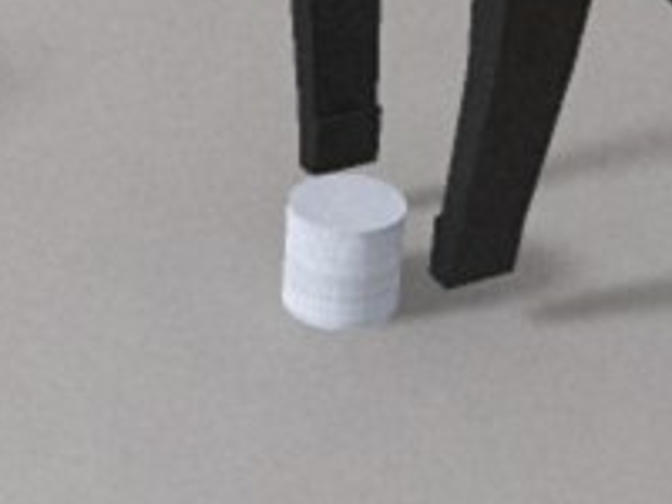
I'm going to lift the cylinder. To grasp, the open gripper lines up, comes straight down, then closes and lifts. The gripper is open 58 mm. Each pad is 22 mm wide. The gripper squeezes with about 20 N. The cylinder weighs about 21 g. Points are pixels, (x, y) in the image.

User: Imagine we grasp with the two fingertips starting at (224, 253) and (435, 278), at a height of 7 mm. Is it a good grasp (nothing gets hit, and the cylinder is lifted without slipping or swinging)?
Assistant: Yes.
